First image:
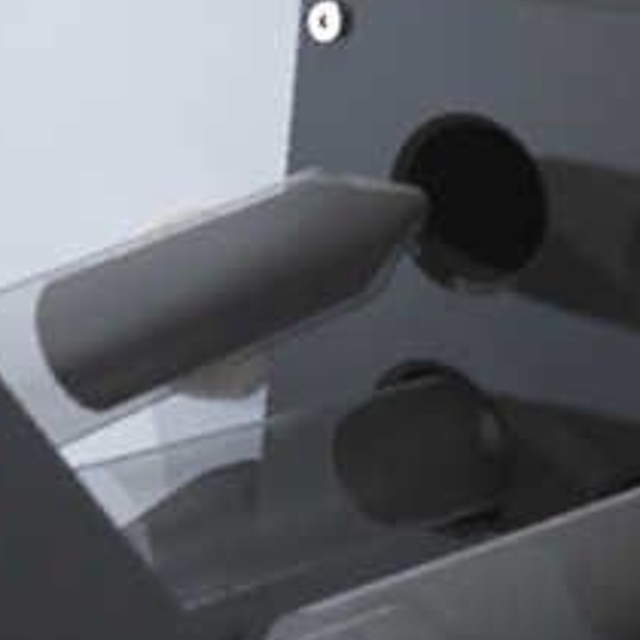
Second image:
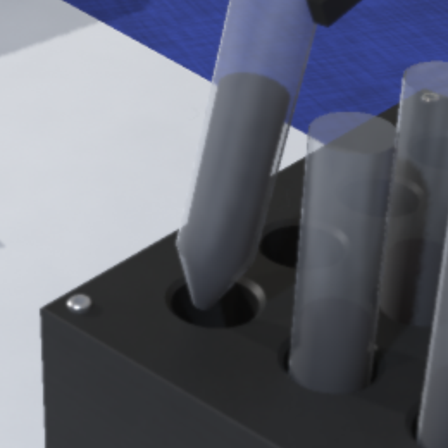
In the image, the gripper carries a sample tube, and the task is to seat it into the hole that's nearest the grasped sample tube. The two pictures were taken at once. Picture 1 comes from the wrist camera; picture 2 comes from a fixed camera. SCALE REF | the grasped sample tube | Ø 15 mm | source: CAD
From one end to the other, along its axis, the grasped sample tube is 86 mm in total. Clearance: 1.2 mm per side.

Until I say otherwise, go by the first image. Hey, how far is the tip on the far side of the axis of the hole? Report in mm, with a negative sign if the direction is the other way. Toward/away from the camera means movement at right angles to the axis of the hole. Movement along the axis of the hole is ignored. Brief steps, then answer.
The first image: tip at [414, 203], hole at [464, 204]
The second image: tip at [202, 303], hole at [215, 298]
Let g be the gap along the axis, d the offset away from the first image's camera, and s the offset downward in the first image
s ≈ -0.9 mm
In the first image it looks 5.0 mm out along the axis: 0.61 g + 0.79 d = 5.0
In the second image it looks -1.1 mm out along the axis: 0.82 g - 0.54 d - 0.18 s = -1.1
Solving: g = 1.7 mm, d = 5.0 mm
So: 5.0
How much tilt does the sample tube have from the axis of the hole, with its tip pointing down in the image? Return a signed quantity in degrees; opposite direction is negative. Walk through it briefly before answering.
Tip at [414, 203]
50 mm back along its center line: [62, 352]
If it were straight, that would be at [44, 260]
The difference has a component of 94.4 px down in the image
At about 11.13 px/mm, that's 94.4 / 11.13 = 8.5 mm
Its tail end leans asin(8.5 / 50) = 10° that way, so its tip points up in the image
So: -10
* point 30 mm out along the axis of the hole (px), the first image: [260, 236]
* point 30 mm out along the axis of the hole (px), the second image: [221, 165]
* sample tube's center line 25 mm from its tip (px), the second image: [228, 199]
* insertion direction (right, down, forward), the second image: [0.00, 0.86, 0.51]
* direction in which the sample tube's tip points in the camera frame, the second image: [-0.15, 0.81, 0.57]
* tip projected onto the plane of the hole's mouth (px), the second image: [202, 311]
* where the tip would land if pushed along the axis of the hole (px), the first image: [425, 202]
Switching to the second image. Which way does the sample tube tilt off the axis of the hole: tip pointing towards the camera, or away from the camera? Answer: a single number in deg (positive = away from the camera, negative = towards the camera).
4
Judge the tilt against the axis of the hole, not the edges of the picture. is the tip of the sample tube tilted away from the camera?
yes
